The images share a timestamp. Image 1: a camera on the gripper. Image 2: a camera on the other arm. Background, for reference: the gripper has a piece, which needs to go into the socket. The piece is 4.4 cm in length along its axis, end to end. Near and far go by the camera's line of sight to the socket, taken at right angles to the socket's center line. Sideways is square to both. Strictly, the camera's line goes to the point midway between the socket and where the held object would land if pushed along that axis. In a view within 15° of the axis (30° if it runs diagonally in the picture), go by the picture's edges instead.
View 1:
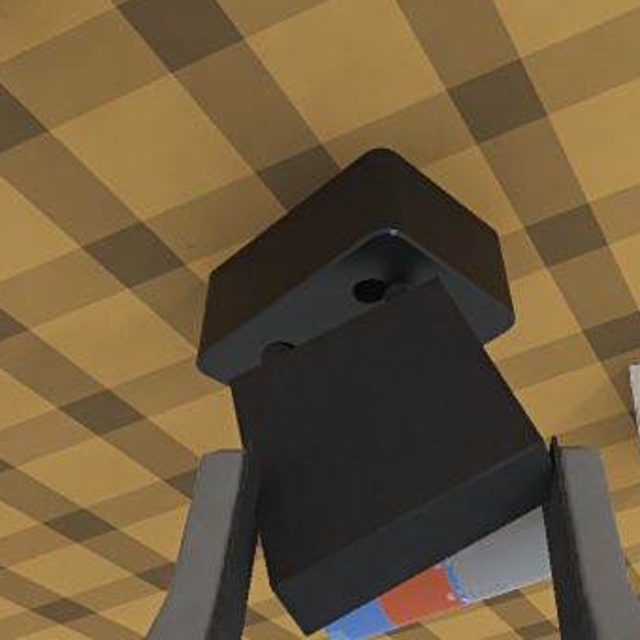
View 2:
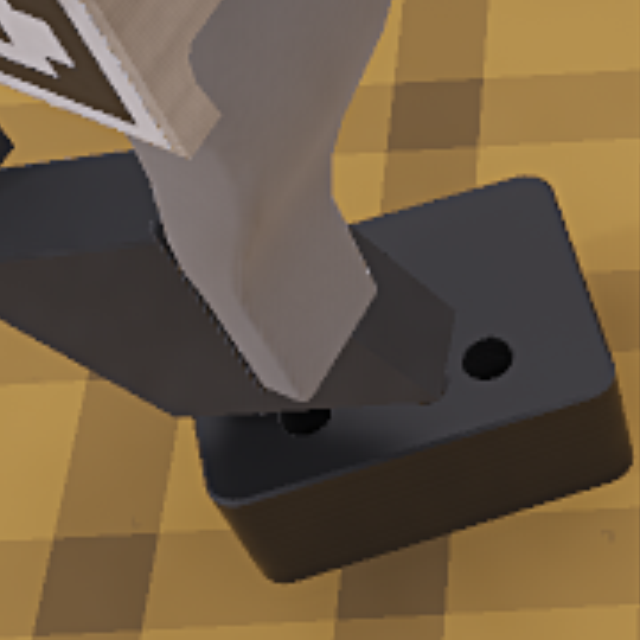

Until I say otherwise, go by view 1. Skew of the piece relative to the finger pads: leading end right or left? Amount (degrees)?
18° left
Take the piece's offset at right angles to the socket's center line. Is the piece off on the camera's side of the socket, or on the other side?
the camera's side
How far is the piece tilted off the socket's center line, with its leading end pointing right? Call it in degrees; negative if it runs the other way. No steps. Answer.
-13
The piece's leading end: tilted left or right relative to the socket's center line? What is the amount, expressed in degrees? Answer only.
13° left
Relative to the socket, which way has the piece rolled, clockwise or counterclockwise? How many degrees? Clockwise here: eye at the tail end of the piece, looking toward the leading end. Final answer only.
26° clockwise
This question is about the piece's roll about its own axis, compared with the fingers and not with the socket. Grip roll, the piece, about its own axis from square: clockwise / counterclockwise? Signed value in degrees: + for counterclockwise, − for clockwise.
20
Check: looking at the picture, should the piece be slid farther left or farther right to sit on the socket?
Farther left
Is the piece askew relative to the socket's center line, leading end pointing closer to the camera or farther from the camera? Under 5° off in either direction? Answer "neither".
farther
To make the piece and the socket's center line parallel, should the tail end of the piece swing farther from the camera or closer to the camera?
farther
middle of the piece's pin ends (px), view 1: [336, 324]
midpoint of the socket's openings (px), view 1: [324, 323]
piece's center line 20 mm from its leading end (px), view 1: [370, 406]
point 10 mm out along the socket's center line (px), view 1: [323, 373]
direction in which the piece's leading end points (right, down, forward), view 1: [-0.35, -0.41, 0.84]
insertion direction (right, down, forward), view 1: [-0.10, -0.65, 0.76]
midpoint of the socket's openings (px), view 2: [397, 385]
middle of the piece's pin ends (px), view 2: [350, 391]
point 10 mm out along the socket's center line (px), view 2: [376, 336]
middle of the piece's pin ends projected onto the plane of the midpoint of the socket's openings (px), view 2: [359, 410]
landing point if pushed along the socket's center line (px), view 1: [336, 304]
